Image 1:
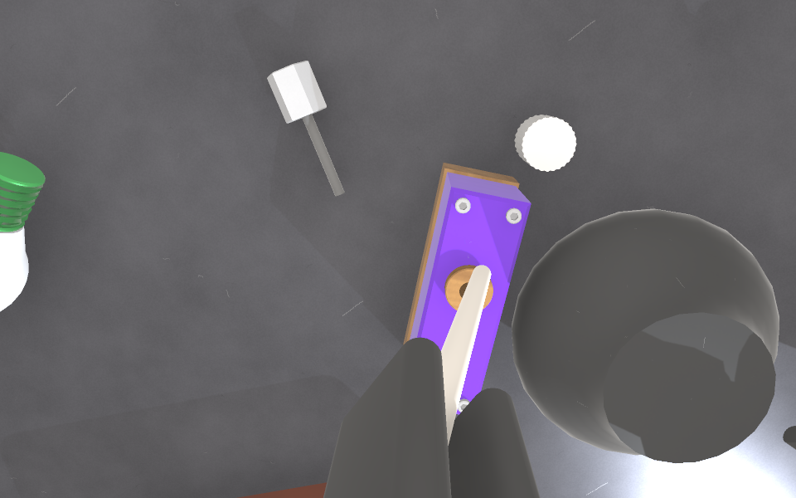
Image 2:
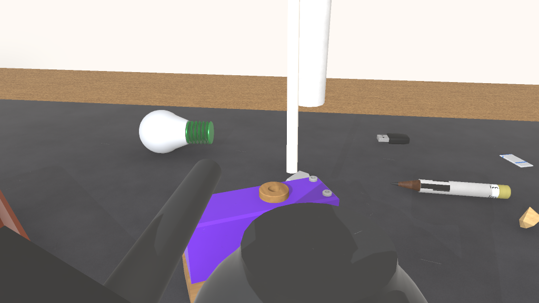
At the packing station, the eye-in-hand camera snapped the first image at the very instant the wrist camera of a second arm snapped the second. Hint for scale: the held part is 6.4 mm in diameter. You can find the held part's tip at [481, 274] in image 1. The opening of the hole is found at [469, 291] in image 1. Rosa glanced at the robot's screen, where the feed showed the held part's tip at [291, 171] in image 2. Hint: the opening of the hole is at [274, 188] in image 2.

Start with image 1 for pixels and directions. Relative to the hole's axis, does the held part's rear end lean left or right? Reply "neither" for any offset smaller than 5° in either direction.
left
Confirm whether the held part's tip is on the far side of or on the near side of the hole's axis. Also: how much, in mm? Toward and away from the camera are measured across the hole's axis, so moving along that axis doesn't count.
near side, 9.0 mm
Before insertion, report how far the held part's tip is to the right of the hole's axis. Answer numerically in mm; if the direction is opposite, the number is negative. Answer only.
6.0
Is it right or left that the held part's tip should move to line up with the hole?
left
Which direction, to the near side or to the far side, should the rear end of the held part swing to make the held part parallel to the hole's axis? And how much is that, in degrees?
far side, 8°
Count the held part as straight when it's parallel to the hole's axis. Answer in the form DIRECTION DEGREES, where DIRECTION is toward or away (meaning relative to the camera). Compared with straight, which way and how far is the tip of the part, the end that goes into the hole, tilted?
away 8
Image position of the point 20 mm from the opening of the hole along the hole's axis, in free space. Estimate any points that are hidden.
[473, 312]
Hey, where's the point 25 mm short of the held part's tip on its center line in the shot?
[476, 291]
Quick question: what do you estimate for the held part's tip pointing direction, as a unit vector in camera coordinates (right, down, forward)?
[0.21, -0.17, 0.96]
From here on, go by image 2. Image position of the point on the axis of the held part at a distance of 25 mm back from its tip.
[292, 130]
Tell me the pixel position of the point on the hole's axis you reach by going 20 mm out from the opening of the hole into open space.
[274, 158]
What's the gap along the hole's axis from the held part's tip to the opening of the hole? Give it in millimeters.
10.0 mm
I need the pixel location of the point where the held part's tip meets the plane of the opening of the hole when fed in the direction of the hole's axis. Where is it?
[291, 186]
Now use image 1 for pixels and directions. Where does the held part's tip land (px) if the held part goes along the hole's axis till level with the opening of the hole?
[479, 265]
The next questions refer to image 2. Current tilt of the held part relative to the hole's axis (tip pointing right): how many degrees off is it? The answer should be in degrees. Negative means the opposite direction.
1
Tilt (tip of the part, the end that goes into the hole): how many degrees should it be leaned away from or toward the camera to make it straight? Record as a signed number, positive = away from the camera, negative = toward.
11°
